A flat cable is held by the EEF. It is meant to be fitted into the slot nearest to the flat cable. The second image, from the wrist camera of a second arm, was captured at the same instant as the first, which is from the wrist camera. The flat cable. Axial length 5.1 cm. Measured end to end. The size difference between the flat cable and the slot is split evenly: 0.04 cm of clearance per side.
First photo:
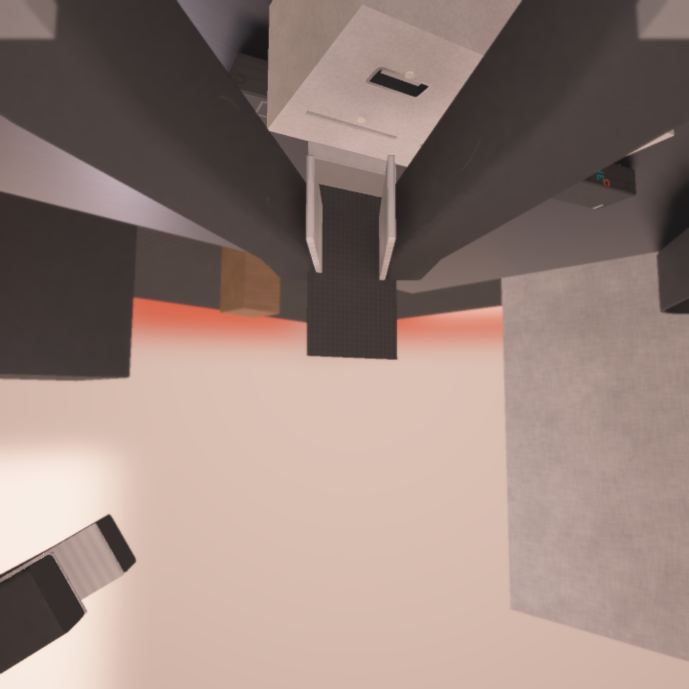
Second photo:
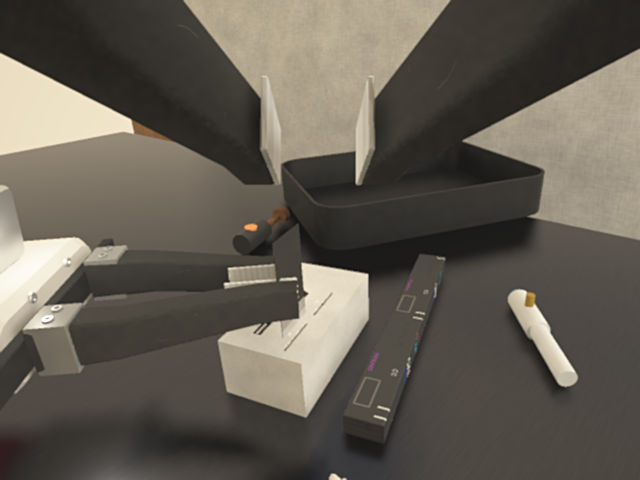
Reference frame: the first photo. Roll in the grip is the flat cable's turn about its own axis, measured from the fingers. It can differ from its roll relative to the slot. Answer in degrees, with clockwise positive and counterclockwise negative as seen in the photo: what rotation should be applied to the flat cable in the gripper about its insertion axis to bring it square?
-29°
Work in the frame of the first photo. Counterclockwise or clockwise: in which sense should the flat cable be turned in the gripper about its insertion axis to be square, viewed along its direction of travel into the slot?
Counterclockwise
